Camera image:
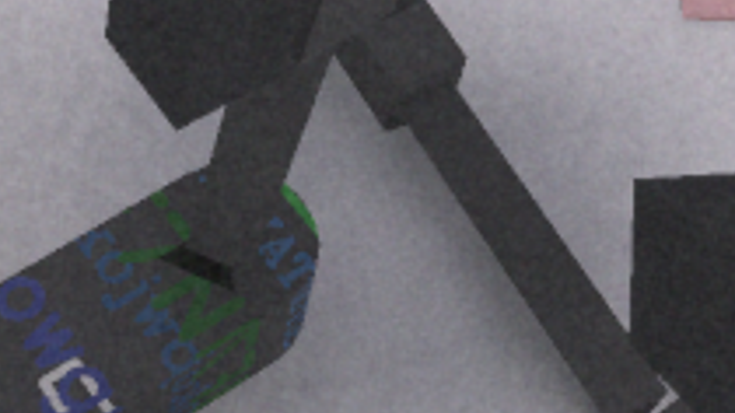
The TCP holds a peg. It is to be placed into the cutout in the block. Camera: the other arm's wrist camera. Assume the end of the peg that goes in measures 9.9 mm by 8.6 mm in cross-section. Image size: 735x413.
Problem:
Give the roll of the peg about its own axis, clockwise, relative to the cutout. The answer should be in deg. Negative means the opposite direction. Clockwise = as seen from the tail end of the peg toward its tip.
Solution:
-3
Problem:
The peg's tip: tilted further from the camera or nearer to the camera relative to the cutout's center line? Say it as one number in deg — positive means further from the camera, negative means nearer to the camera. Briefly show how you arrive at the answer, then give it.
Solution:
Tip at (224, 246)
30 mm back along its center line: (259, 141)
If it were straight, that would be at (236, 139)
The difference has a component of 0.1 px nearer to the camera
At about 6.77 px/mm, that's 0.1 / 6.77 = 0.0 mm
Its tail end leans asin(0.0 / 30) = 0° that way
So: 0
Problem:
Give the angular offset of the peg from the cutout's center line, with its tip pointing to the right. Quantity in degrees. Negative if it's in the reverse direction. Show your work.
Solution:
Tip at (224, 246)
30 mm back along its center line: (259, 141)
If it were straight, that would be at (236, 139)
The difference has a component of 22.8 px to the right
At about 7.91 px/mm, that's 22.8 / 7.91 = 2.9 mm
Its tail end leans asin(2.9 / 30) = 6° that way, so its tip points to the left
So: -6
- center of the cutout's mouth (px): (206, 255)
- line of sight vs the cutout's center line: 27°
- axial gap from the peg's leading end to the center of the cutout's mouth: 0.7 mm
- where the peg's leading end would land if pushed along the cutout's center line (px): (224, 248)
